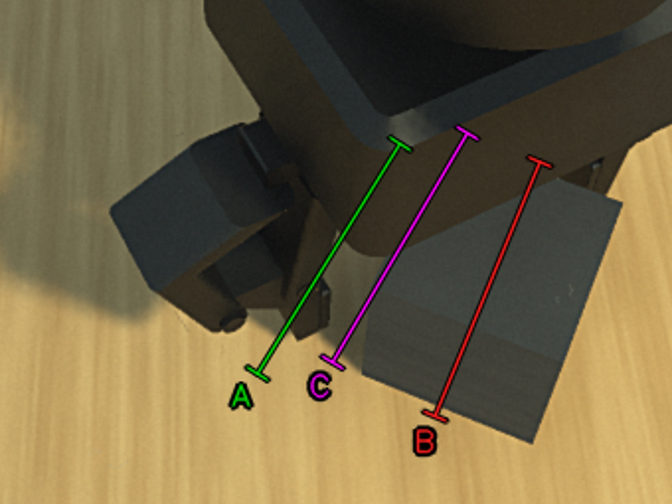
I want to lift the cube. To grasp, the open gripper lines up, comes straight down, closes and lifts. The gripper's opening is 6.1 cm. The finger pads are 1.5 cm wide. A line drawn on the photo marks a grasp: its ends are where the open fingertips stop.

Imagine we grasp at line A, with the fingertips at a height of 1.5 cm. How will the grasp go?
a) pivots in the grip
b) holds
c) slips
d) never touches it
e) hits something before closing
d
